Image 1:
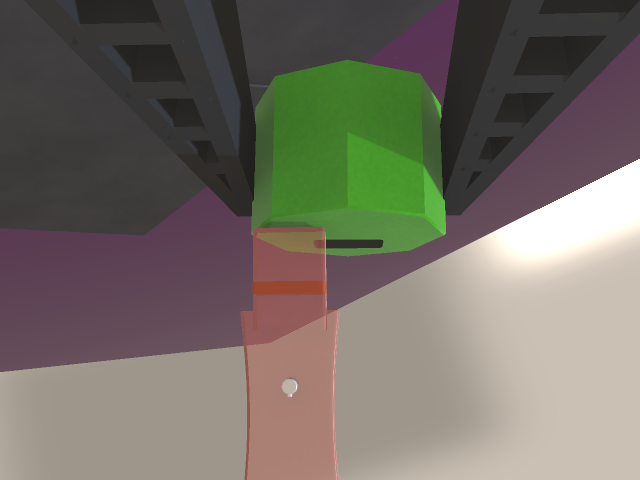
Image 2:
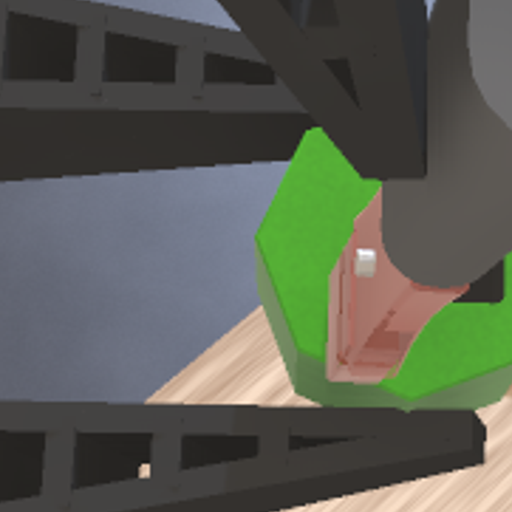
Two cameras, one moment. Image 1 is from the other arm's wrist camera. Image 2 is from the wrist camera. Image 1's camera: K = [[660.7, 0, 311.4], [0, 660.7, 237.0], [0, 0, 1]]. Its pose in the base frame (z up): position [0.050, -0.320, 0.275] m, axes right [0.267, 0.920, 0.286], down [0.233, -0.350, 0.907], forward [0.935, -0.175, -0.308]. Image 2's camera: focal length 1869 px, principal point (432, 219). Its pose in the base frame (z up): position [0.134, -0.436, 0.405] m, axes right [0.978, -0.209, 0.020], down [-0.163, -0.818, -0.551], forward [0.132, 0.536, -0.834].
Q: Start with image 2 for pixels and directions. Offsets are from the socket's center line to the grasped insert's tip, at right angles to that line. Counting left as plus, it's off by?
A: 12.3 mm
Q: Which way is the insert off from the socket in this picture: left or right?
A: left
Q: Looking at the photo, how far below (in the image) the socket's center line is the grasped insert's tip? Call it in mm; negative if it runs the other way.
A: 9.2
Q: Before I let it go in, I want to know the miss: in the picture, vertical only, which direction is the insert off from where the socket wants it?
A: Down
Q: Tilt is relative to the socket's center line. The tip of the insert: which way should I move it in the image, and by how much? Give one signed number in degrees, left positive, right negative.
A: -6°
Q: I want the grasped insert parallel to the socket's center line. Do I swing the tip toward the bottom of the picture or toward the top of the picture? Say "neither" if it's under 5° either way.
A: neither
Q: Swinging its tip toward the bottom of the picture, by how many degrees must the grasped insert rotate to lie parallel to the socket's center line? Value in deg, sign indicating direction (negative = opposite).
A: -1
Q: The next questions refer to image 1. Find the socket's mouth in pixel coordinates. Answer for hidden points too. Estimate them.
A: (348, 244)
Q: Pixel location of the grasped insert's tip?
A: (289, 229)
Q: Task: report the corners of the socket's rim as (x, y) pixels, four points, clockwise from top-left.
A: (312, 239), (383, 239), (382, 248), (314, 248)
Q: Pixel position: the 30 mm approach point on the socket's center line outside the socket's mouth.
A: (349, 416)
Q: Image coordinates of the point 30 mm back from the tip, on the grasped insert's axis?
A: (291, 419)
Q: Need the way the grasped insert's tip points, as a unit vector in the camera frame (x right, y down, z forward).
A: [-0.01, -0.99, 0.14]
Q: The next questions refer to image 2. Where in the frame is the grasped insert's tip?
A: (354, 328)
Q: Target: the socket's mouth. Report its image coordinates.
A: (474, 244)
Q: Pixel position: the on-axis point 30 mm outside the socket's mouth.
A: (507, 156)
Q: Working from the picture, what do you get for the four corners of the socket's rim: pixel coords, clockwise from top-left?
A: (443, 186), (506, 188), (504, 304), (441, 301)
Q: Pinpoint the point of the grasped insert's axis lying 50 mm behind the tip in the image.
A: (451, 179)
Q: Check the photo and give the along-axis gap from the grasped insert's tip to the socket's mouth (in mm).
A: 0.5 mm
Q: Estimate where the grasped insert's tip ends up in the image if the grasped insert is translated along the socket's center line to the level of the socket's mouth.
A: (354, 329)
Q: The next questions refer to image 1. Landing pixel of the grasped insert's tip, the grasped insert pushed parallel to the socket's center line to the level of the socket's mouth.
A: (289, 226)
